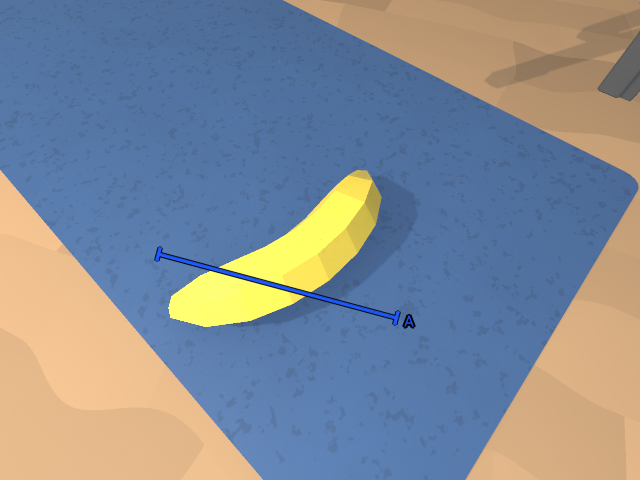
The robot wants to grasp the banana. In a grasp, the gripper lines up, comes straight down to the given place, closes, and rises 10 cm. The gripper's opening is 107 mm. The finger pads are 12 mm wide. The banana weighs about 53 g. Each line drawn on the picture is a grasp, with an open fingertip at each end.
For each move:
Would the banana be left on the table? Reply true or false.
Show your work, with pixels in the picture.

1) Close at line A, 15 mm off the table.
Open fingertips: (158, 254) and (396, 318)
Way in: clear.
The fingers overlap it by 12 mm from their tips.
They meet a corner or a slope.
That's too steep for friction to hold.
Answer: true
